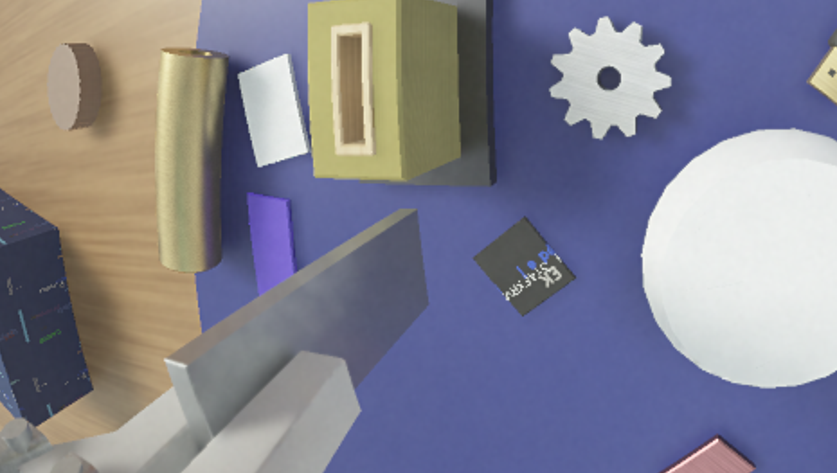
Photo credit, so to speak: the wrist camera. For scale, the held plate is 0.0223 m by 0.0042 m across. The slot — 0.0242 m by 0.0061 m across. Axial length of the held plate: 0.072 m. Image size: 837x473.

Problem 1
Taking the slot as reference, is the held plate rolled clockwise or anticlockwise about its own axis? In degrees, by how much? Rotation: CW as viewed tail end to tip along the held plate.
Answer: 0°
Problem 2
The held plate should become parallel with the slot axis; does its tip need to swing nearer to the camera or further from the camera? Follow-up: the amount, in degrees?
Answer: 2° nearer
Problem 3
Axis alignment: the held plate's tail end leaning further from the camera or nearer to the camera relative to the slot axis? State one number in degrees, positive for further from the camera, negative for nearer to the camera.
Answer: -2
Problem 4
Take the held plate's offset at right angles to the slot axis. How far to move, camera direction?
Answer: 0.9 mm away from the camera.
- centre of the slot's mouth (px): (350, 90)
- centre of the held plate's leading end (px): (414, 257)
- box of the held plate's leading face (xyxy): [400, 208, 429, 304]
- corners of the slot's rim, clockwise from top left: (338, 35), (360, 33), (364, 145), (342, 144)
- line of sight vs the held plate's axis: 31°
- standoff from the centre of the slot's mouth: 0.2 mm
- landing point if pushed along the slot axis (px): (415, 257)
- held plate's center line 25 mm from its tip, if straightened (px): (358, 300)
